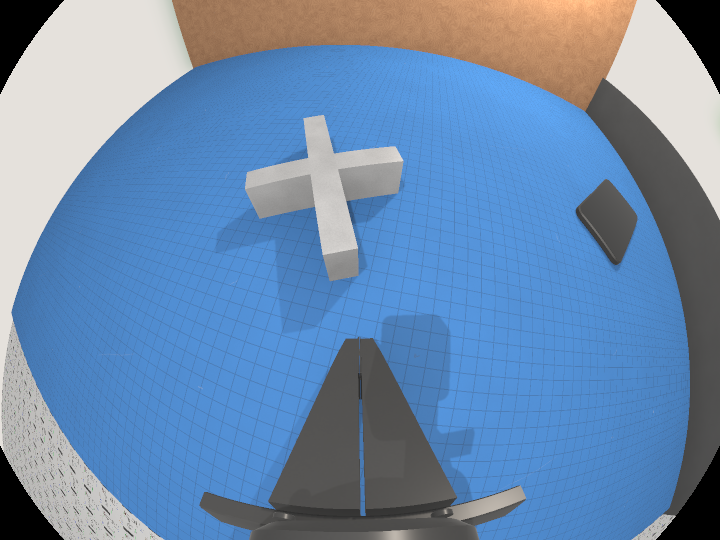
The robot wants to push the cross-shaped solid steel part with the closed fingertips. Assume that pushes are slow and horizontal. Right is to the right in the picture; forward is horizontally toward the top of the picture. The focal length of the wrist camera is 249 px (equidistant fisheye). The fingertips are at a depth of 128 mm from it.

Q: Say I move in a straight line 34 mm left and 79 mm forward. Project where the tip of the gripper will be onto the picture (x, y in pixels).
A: [308, 227]

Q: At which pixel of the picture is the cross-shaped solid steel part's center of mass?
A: [325, 180]

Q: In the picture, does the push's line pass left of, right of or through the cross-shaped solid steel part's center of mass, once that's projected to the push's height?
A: Left of it

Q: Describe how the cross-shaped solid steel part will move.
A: It slides, and turns clockwise by about 10° (seen from above).
